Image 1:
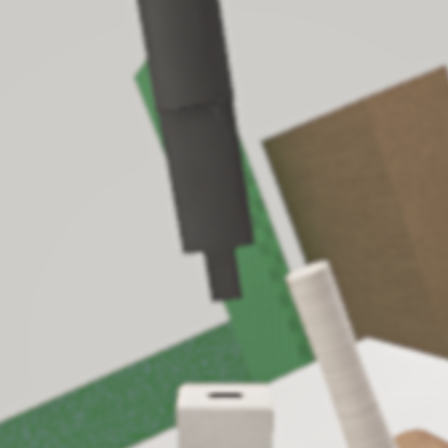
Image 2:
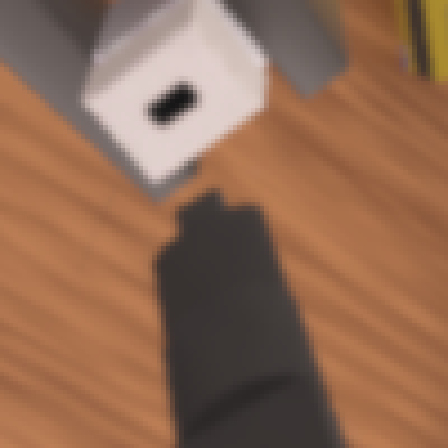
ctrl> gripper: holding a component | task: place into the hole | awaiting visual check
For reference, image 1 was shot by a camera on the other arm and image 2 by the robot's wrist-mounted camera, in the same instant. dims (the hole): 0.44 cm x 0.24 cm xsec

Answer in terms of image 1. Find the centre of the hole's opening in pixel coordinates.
(225, 395)

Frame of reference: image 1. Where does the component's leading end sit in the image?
(227, 300)

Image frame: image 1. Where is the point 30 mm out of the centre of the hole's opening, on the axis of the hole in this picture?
(225, 130)

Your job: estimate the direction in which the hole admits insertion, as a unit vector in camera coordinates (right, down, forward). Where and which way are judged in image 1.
[0.00, 0.97, 0.24]

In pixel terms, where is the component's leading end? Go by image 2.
(200, 207)

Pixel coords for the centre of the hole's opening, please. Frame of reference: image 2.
(172, 104)

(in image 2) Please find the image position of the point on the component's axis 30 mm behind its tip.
(244, 388)

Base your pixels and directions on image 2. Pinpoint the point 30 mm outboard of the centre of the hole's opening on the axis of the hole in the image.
(140, 286)

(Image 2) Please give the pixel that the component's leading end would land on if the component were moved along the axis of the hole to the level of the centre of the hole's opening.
(207, 149)

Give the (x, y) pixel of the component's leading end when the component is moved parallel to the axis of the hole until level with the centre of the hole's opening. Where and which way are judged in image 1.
(227, 384)

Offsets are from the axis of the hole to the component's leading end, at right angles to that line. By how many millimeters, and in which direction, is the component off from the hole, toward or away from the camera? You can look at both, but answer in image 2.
3.3 mm away from the camera

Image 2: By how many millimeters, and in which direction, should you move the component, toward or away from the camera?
3.3 mm toward the camera

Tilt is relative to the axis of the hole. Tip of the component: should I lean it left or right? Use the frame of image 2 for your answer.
Right.

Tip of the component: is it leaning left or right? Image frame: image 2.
Left.

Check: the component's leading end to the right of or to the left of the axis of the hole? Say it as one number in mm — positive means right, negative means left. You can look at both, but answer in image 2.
3.2

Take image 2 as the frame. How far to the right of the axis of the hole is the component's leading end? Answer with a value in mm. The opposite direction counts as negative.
3.2

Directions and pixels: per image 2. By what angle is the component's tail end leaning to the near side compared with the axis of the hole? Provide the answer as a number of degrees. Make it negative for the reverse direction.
6

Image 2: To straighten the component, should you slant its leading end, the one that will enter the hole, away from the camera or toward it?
toward
